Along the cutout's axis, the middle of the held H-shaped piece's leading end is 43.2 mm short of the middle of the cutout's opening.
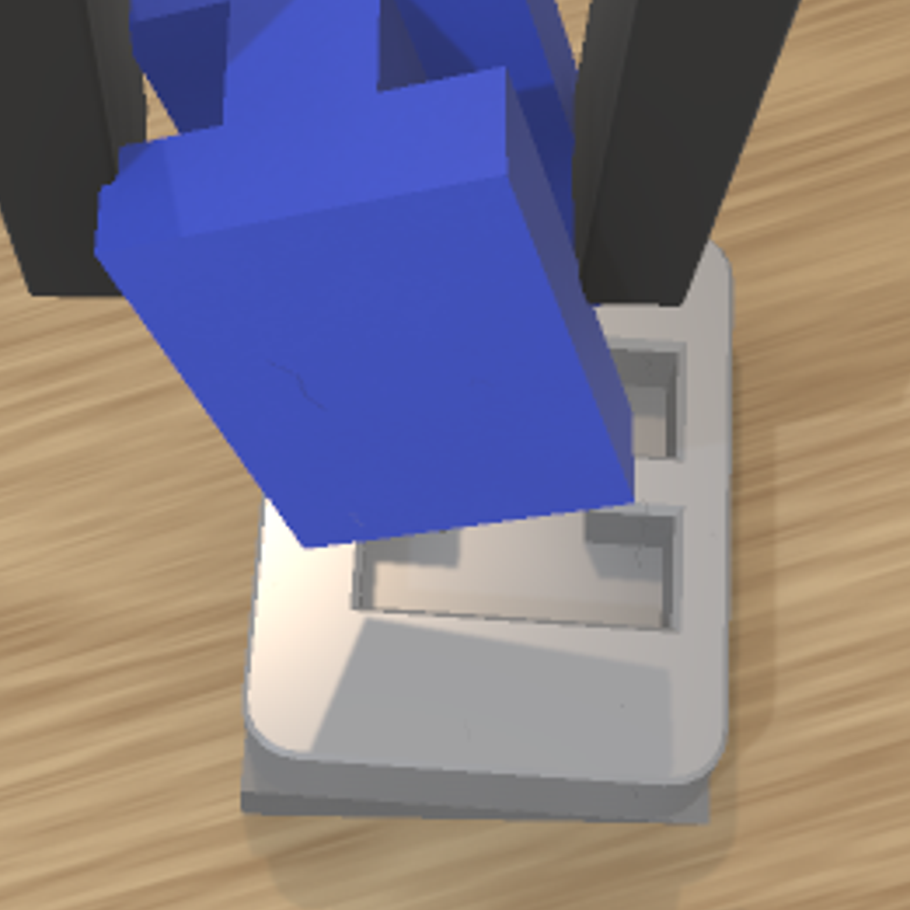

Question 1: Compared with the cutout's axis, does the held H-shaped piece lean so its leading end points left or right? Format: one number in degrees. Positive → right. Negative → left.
19
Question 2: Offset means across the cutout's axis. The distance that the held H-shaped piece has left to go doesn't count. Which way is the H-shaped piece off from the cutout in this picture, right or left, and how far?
Left, 7.3 mm
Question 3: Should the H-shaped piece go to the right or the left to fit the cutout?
It should go to the right.
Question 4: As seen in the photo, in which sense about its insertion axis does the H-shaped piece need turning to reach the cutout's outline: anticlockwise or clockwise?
clockwise
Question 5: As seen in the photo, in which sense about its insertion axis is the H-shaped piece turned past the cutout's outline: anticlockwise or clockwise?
anticlockwise
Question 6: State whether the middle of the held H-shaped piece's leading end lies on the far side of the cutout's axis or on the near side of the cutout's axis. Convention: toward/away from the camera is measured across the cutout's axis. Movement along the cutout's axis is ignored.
Near side
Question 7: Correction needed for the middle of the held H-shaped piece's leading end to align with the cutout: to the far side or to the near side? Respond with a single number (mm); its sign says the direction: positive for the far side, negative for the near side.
13.8
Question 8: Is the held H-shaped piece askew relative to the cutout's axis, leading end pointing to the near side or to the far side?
Near side
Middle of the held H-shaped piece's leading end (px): (465, 382)
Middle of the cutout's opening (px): (522, 472)
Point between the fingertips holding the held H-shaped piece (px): (357, 201)
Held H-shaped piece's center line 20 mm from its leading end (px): (404, 255)
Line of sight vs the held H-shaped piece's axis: 37°
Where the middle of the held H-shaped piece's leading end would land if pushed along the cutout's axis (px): (443, 570)
